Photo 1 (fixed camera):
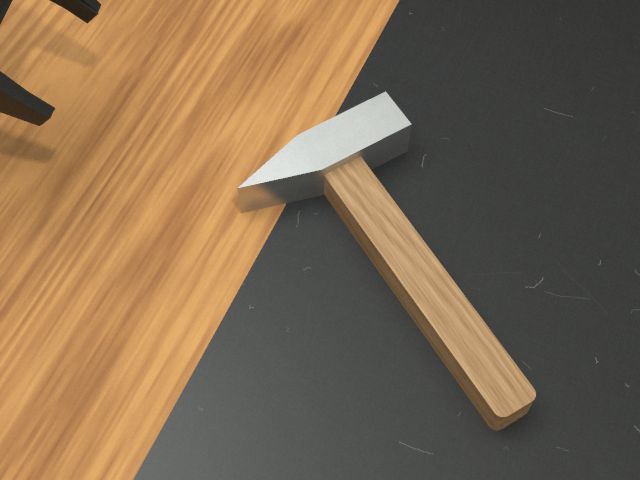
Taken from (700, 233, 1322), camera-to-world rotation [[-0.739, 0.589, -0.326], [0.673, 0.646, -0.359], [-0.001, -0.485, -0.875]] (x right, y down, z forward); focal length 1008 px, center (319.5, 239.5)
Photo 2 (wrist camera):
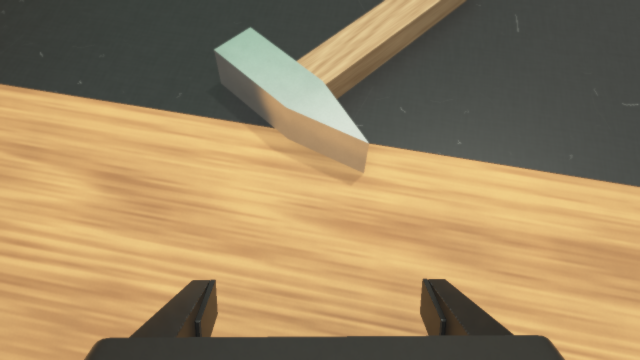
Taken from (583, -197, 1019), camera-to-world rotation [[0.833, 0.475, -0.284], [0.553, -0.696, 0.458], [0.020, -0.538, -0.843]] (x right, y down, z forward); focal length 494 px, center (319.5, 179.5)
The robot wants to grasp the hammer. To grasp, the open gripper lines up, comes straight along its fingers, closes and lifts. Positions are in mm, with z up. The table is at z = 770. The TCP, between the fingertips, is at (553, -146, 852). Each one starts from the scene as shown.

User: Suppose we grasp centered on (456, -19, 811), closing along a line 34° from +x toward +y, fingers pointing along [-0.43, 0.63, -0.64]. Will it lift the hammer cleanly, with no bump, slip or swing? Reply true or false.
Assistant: false

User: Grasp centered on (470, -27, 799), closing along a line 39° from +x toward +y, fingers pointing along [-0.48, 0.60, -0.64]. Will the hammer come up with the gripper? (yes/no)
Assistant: no

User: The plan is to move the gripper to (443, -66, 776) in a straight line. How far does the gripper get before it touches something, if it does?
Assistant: About 144 mm
